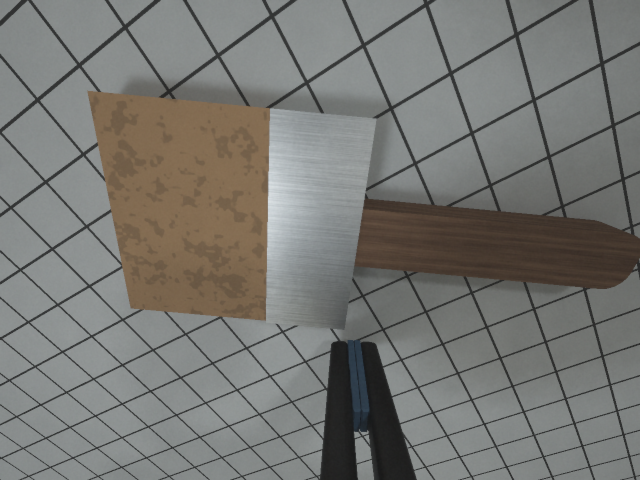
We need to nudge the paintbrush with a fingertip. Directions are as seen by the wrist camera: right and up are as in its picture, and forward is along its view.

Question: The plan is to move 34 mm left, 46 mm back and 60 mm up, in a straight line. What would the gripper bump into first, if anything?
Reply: The paintbrush

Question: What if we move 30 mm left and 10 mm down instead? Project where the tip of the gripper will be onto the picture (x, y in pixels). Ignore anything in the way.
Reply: (270, 375)
